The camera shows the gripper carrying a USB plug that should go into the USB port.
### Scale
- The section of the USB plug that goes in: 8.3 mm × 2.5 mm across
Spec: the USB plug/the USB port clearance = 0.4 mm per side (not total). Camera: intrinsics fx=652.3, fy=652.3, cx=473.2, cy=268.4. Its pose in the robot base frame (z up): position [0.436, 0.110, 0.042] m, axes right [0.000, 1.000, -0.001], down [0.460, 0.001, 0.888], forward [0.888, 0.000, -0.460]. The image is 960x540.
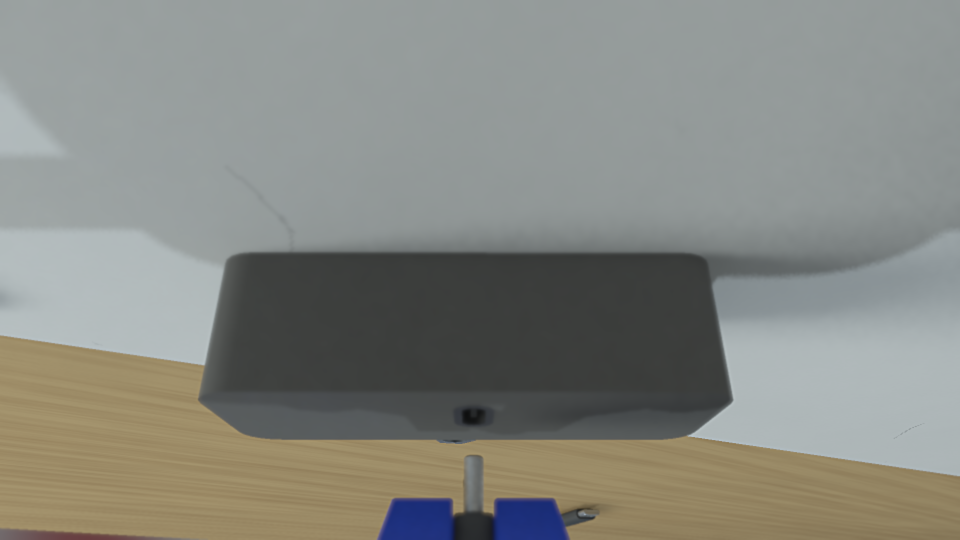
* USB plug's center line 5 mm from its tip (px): (473, 500)
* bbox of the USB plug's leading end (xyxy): [463, 454, 483, 466]
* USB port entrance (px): (473, 416)
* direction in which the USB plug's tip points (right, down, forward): [0.00, -0.89, 0.46]
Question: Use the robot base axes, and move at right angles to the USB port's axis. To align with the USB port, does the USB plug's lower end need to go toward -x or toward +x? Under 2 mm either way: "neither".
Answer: neither
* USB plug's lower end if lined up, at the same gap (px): (473, 460)
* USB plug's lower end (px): (473, 460)
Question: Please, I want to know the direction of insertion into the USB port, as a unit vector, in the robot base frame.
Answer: [0.00, 0.00, -1.00]
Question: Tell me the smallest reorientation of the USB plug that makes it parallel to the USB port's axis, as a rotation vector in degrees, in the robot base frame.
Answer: [0, 0, 0]
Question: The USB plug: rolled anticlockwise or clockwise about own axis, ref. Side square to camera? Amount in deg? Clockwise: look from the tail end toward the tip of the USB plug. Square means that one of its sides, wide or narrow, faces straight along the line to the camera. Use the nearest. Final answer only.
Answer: 0°
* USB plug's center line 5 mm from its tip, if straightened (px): (473, 500)
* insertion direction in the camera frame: [0.00, -0.89, 0.46]
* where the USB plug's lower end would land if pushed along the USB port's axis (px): (473, 416)
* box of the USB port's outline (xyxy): [461, 407, 486, 424]
